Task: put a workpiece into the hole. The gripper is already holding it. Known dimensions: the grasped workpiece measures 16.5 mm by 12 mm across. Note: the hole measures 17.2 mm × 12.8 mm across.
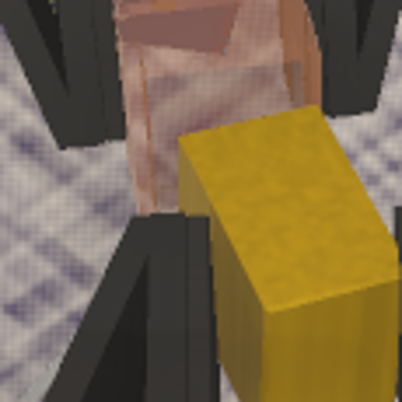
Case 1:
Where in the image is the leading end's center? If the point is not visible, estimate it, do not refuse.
[244, 188]

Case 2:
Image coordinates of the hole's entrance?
[229, 151]

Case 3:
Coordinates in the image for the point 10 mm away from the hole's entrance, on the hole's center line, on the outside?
[247, 228]

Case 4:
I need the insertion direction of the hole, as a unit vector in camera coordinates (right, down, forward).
[-0.24, -0.67, 0.70]

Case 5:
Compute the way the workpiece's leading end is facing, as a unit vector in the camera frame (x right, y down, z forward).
[-0.42, -0.70, 0.57]

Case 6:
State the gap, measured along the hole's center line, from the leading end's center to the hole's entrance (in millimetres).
2.1

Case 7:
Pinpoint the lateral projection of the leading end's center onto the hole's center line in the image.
[233, 166]

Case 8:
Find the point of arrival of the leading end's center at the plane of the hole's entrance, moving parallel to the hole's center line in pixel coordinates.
[240, 172]

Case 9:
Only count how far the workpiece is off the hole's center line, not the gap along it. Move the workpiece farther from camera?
No

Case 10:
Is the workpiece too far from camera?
Yes

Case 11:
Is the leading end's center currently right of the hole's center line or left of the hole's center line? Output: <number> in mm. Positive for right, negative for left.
0.5

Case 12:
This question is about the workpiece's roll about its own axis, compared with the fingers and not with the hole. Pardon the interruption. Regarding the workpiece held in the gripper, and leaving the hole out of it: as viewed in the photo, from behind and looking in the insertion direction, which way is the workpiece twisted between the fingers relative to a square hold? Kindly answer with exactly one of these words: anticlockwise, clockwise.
clockwise

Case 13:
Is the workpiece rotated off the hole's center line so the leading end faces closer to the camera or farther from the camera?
closer

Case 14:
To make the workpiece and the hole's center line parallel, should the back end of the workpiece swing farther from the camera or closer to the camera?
closer

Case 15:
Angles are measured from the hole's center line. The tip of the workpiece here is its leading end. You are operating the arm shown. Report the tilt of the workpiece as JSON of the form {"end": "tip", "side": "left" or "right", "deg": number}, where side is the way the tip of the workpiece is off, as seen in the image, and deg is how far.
{"end": "tip", "side": "left", "deg": 10.7}

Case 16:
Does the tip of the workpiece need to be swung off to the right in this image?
Yes.

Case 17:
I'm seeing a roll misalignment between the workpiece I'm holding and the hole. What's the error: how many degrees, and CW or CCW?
2.2° CW

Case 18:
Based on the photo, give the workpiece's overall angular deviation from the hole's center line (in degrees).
13.0
